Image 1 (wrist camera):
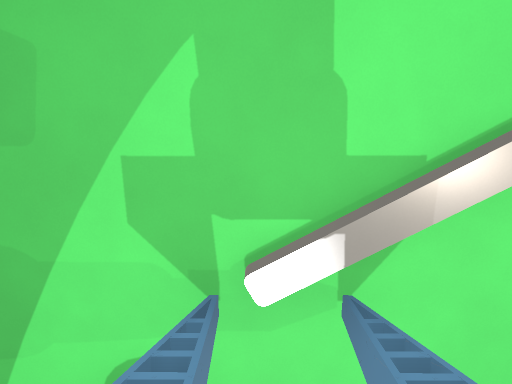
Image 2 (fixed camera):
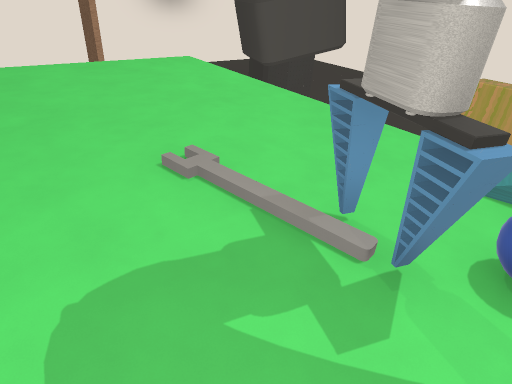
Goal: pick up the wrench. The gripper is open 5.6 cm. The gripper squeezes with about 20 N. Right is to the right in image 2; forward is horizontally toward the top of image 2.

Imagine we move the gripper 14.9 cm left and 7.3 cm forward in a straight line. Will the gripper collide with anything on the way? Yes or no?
Yes
